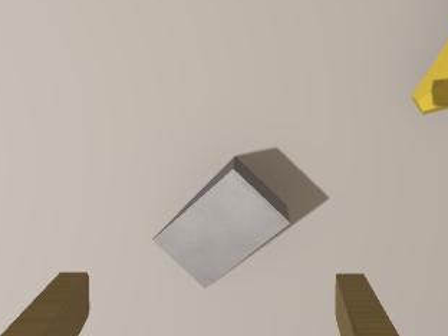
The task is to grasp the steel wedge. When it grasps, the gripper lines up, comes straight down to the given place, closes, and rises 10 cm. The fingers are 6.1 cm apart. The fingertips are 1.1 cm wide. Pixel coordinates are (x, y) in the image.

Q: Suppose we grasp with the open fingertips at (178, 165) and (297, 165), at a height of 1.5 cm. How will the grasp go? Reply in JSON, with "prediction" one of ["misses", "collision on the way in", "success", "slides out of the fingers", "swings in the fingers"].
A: {"prediction": "slides out of the fingers"}
